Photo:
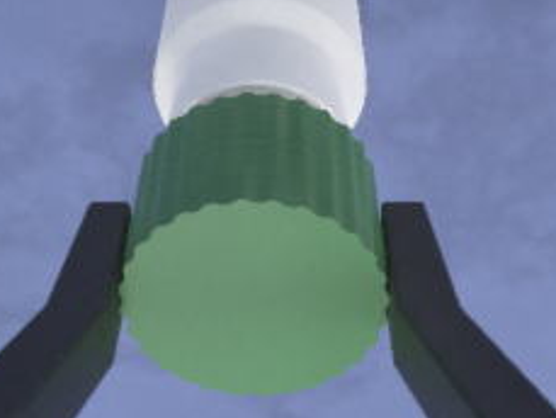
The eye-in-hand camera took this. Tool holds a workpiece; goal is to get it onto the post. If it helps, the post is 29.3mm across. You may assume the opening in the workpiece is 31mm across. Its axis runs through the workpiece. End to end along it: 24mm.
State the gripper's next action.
It's lined up and straight, so guide it straight on.
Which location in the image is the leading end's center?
(256, 192)
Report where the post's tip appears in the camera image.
(257, 160)
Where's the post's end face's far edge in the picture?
(254, 229)
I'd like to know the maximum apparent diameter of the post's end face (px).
179
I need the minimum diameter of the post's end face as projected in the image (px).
144
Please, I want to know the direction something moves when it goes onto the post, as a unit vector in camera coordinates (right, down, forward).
[0.03, -0.59, 0.81]
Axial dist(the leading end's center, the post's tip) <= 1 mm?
No
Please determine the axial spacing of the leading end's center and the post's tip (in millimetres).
7.6
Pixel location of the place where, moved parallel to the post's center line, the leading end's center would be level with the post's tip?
(257, 162)
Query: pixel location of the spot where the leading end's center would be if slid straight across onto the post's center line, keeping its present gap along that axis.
(256, 190)
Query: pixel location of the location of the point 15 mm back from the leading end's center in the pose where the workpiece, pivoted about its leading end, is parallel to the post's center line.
(254, 258)
